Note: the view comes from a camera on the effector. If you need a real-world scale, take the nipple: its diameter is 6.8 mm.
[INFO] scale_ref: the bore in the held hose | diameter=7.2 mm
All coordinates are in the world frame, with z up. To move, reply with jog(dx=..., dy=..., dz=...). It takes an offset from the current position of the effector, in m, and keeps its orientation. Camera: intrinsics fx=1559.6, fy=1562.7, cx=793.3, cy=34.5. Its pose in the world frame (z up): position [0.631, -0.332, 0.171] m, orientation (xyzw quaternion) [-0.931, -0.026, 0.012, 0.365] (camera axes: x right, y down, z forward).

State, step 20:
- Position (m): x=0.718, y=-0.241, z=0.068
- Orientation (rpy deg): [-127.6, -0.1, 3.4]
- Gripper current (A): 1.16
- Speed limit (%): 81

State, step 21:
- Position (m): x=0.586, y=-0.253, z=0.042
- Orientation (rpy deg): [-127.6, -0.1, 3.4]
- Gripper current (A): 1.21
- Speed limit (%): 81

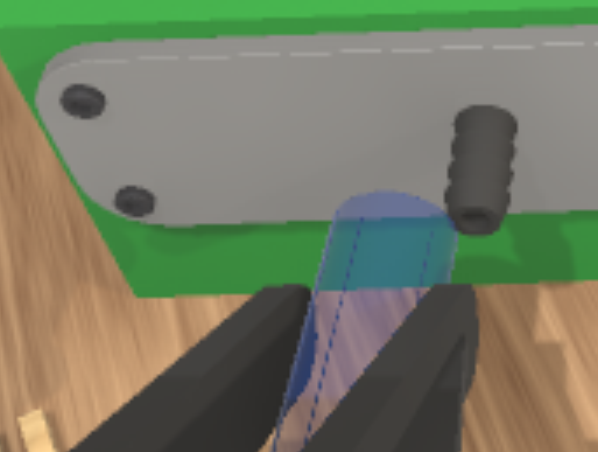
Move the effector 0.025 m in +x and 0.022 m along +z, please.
jog(dx=0.025, dy=0.000, dz=0.022)
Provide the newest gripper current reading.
1.21 A
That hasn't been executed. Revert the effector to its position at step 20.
jog(dx=0.132, dy=0.012, dz=0.026)
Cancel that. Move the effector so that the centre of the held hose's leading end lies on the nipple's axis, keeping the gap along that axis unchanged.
jog(dx=0.008, dy=0.001, dz=0.000)
